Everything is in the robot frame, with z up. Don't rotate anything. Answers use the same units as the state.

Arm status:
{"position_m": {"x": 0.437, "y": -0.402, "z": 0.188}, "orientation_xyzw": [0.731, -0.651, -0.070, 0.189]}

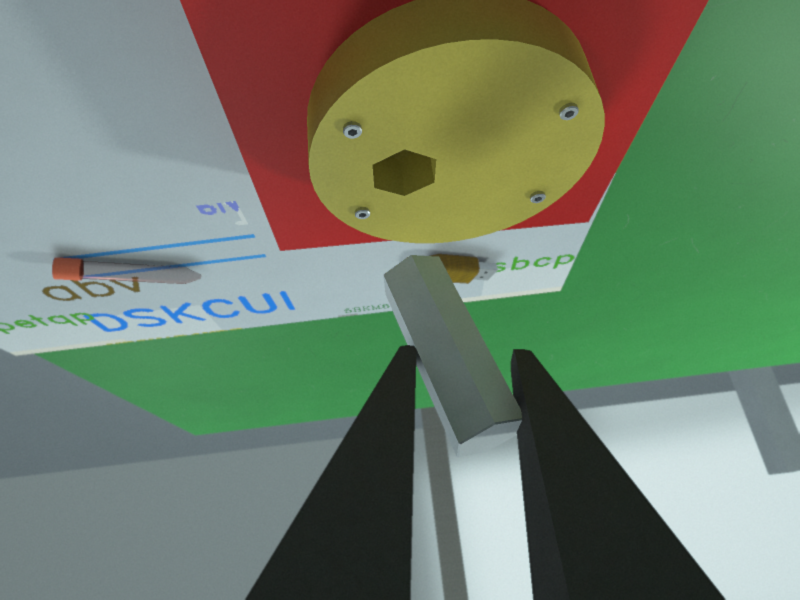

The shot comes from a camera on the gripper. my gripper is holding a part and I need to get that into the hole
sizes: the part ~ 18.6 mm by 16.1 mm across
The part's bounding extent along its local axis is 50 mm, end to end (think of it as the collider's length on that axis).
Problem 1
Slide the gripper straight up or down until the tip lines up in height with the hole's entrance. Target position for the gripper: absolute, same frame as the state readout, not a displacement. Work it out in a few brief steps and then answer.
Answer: Now at {"x": 0.437, "y": -0.402, "z": 0.188}
Move by {"x": 0.000, "y": 0.000, "z": -0.024}
x: 0.437 + 0.000 = 0.437
y: -0.402 + 0.000 = -0.402
z: 0.188 - 0.024 = 0.164
Final answer: {"x": 0.437, "y": -0.402, "z": 0.164}
